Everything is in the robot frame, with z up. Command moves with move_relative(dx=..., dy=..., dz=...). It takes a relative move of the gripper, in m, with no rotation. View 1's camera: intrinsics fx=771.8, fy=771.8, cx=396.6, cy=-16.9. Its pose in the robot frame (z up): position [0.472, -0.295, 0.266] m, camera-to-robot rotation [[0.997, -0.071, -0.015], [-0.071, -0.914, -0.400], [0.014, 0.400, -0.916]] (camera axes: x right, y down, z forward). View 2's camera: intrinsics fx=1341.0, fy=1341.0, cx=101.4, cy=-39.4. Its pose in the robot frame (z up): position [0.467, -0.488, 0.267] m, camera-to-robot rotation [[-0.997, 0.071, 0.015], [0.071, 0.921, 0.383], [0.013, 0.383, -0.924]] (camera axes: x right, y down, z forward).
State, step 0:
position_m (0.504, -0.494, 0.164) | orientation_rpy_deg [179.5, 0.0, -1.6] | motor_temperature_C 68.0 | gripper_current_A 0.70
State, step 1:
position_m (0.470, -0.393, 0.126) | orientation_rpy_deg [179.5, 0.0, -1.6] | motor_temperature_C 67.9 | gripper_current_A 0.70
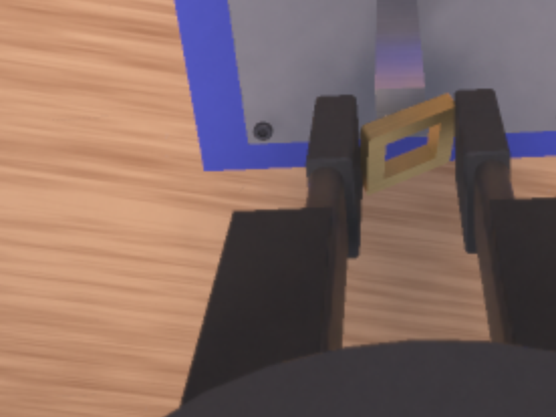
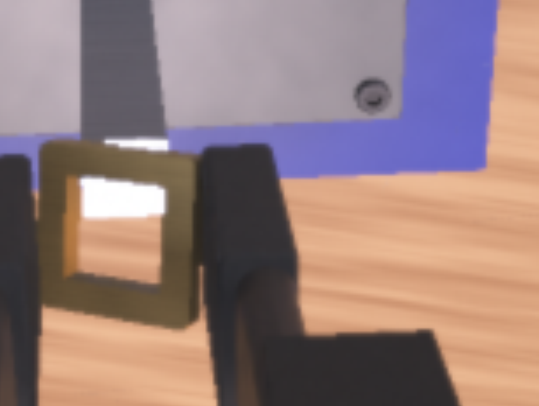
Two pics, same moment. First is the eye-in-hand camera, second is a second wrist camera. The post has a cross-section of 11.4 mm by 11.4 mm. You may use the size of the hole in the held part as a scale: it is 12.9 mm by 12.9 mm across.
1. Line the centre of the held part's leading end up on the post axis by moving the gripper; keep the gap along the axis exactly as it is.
move_relative(dx=0.000, dy=0.000, dz=0.000)

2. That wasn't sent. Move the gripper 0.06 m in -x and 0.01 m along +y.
move_relative(dx=-0.060, dy=0.010, dz=0.000)
